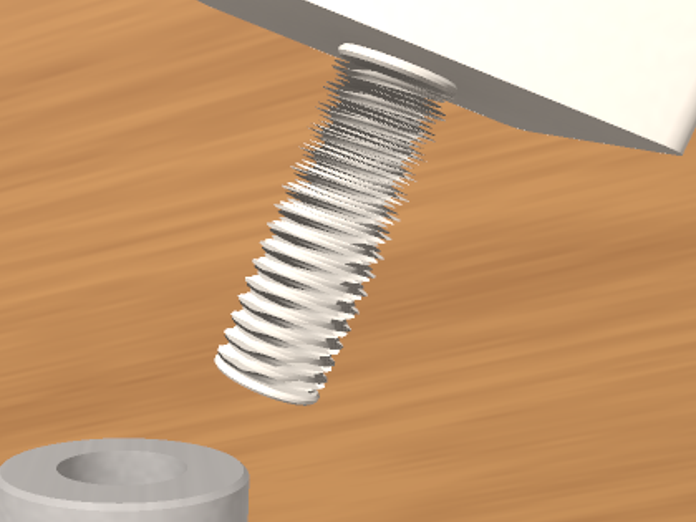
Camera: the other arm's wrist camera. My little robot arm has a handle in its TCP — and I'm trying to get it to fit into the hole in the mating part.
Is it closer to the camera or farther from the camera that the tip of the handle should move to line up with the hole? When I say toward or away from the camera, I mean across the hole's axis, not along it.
farther
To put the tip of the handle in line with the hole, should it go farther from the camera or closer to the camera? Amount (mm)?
farther, 1.0 mm
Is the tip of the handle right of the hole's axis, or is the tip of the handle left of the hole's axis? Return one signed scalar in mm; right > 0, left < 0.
10.1
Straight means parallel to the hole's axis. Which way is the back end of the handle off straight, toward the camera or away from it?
Toward the camera, by 6°.
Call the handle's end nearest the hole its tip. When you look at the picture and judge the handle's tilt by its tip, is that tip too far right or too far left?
The tip is too far left.
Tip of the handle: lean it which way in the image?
Right
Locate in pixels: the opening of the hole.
[122, 466]
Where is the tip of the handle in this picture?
[265, 381]
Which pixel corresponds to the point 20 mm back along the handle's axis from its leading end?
[390, 87]
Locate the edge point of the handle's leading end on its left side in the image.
[213, 363]
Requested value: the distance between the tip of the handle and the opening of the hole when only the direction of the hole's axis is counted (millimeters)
6.5 mm
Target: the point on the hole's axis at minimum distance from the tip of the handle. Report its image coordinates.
[121, 377]
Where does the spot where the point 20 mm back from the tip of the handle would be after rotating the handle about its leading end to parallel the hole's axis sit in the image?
[276, 70]
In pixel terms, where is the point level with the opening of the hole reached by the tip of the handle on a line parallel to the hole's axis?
[261, 472]
